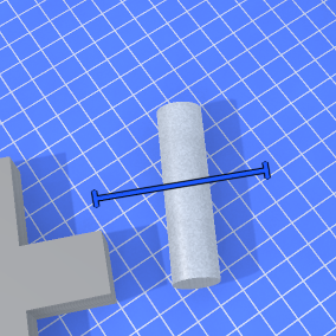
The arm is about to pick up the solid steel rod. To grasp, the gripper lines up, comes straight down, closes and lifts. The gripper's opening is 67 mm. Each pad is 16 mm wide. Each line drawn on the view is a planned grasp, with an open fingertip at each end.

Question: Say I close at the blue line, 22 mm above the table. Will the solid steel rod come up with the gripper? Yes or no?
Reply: No
